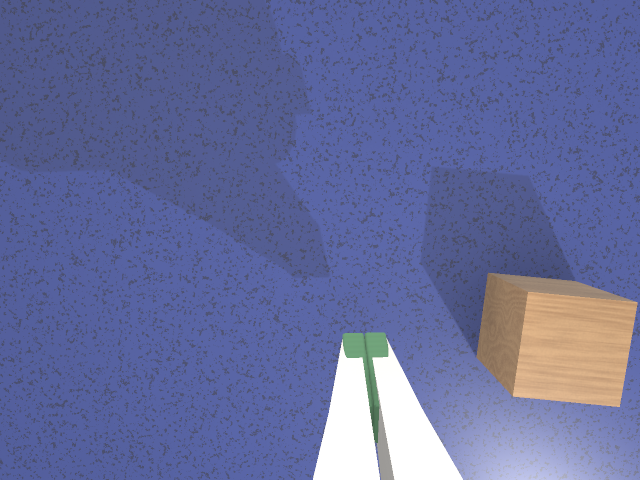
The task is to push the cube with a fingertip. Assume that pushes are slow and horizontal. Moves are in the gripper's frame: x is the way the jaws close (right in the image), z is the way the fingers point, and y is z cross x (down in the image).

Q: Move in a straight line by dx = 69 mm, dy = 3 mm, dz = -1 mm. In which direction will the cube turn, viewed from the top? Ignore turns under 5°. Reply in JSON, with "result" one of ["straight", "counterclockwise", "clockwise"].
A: {"result": "counterclockwise"}

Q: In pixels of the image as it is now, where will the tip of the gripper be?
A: (547, 355)
